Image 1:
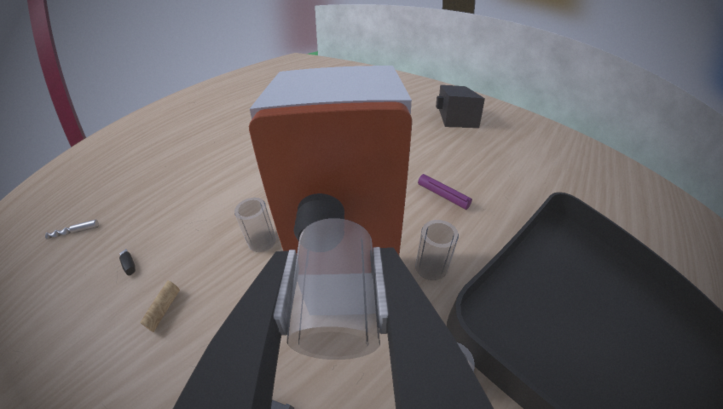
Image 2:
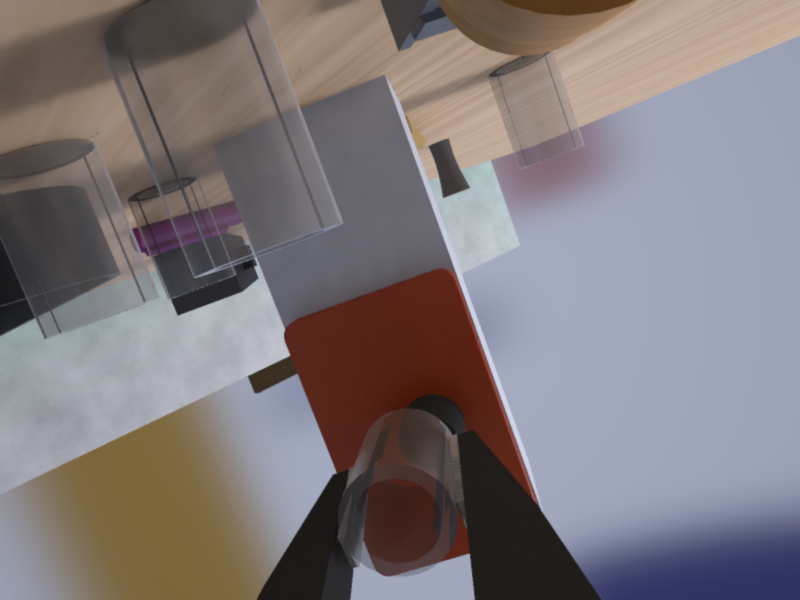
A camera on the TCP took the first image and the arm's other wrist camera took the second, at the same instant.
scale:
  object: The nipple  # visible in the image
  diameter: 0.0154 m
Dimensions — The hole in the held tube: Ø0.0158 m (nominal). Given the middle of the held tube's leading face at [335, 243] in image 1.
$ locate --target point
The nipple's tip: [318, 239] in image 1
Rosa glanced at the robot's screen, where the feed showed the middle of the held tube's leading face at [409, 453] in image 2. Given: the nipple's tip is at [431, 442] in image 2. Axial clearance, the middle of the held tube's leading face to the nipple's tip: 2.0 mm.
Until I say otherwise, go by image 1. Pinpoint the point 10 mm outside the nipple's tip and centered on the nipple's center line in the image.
[316, 266]
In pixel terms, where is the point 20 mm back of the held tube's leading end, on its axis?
[333, 304]
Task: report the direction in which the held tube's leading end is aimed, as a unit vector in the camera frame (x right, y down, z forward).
[-0.05, -0.65, 0.75]
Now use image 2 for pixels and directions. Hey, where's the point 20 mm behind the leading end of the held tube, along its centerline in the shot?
[402, 493]
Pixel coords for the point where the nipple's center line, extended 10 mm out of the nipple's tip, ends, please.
[429, 460]
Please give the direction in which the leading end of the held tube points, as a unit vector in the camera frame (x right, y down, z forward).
[0.09, -0.15, 0.98]
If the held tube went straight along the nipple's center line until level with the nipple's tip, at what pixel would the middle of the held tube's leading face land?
[410, 449]
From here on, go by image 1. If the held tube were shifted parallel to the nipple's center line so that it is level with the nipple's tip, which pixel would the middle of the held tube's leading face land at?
[335, 238]
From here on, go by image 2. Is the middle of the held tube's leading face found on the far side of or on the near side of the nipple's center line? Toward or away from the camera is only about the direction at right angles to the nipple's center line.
Far side
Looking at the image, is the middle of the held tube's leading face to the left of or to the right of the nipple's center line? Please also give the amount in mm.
4.6 mm left
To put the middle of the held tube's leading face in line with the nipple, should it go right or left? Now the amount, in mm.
4.6 mm right
